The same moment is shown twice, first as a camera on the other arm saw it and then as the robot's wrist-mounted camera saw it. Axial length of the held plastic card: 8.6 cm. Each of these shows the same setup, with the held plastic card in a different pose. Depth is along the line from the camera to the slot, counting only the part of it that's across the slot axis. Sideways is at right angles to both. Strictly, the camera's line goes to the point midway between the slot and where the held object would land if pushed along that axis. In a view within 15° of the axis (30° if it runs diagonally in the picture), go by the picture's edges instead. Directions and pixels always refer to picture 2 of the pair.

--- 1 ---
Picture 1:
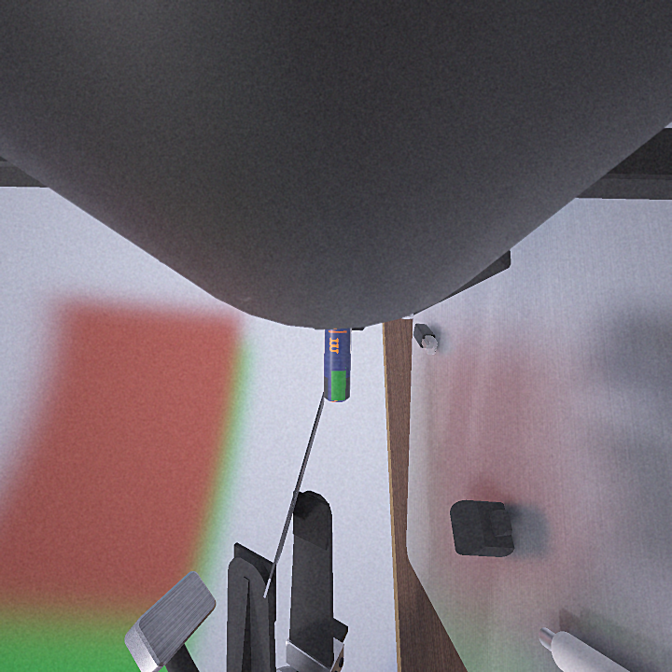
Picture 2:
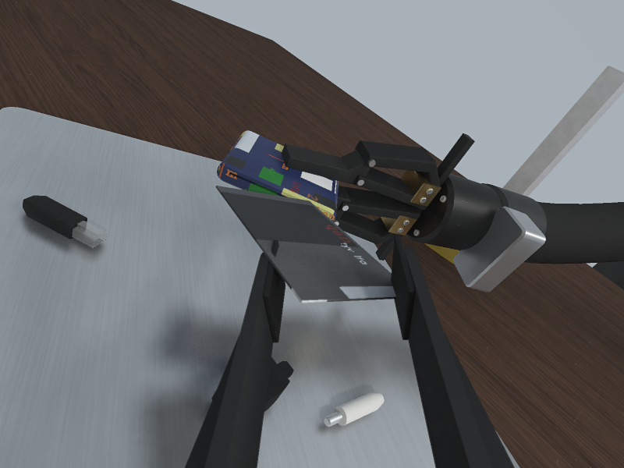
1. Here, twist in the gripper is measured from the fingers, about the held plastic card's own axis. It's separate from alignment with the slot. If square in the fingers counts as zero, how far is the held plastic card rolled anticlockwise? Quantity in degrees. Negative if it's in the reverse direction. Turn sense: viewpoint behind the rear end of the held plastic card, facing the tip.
-28

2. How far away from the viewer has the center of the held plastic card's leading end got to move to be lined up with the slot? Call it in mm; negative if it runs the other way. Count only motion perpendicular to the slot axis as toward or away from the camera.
7

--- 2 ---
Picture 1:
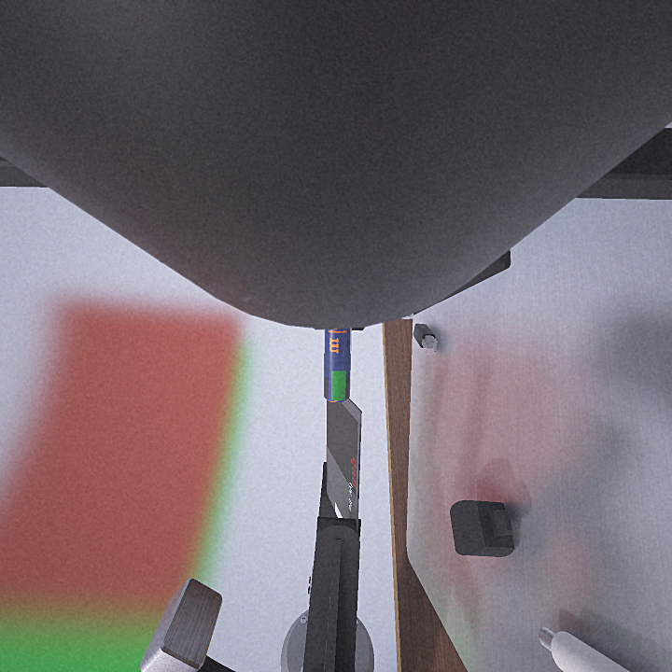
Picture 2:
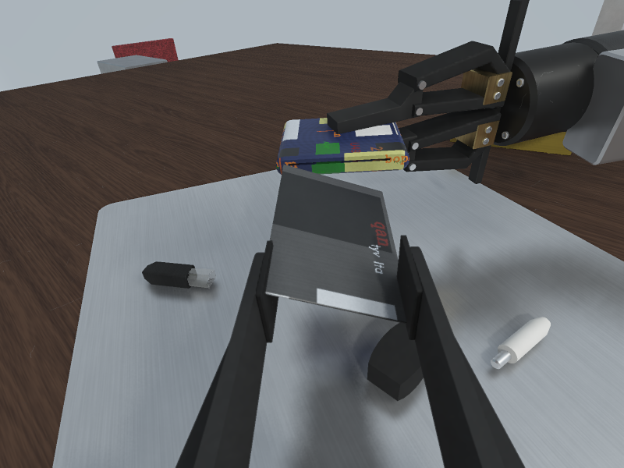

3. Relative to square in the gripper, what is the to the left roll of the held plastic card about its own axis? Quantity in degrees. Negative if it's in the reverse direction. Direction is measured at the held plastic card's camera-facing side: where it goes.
-21

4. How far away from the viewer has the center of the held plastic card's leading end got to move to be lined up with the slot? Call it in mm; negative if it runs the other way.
-4

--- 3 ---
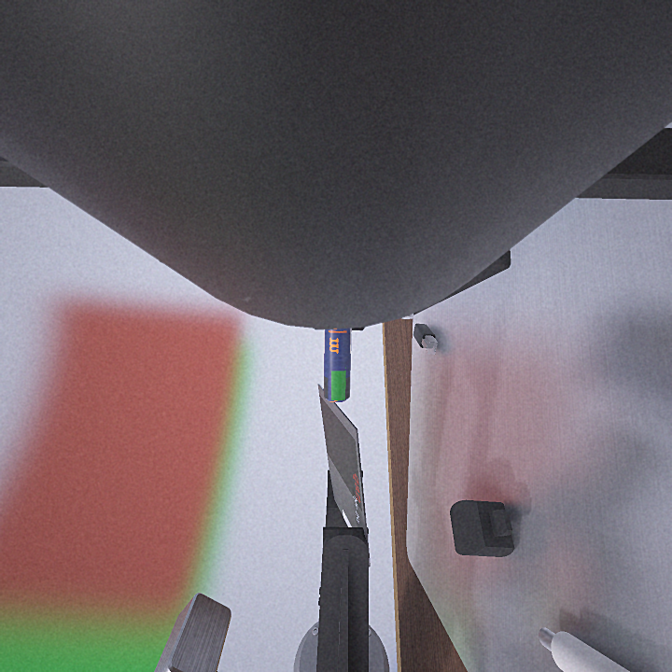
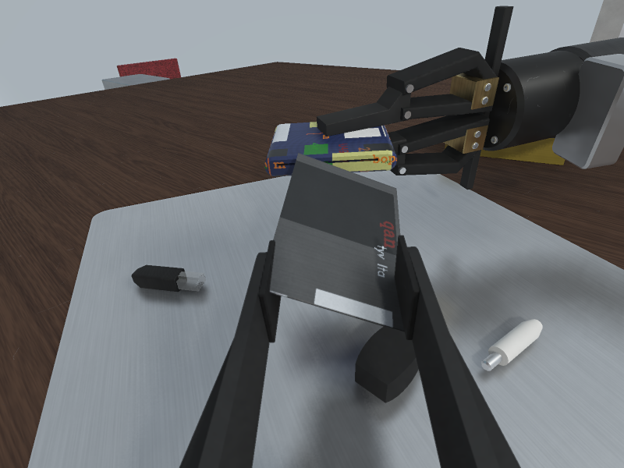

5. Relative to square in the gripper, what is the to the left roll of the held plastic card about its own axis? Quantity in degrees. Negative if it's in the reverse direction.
-23

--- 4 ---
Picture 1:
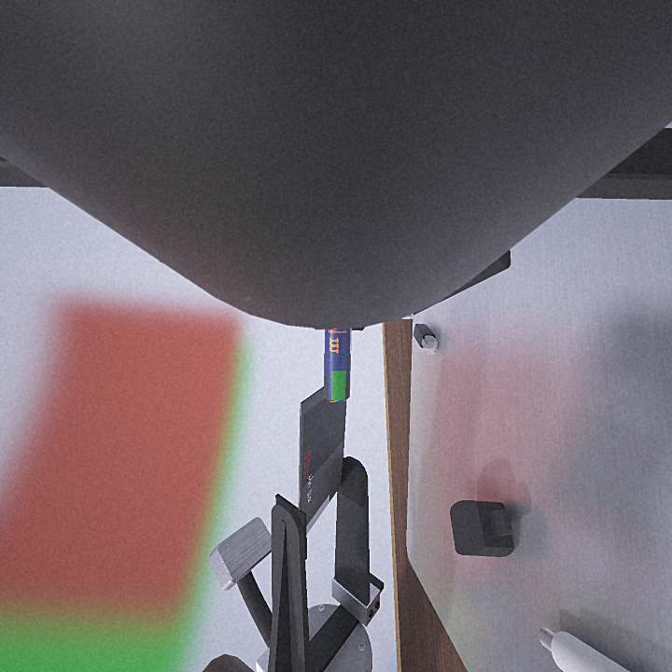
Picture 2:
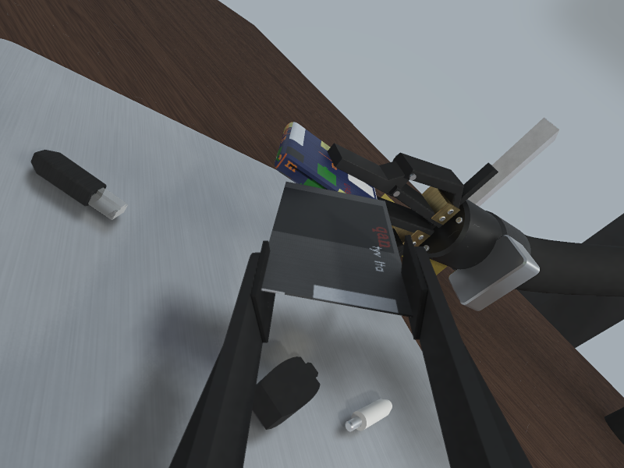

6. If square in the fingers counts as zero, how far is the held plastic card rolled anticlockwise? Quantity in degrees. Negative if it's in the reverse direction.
-15

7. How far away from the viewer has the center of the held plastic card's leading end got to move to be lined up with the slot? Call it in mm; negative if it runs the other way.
3
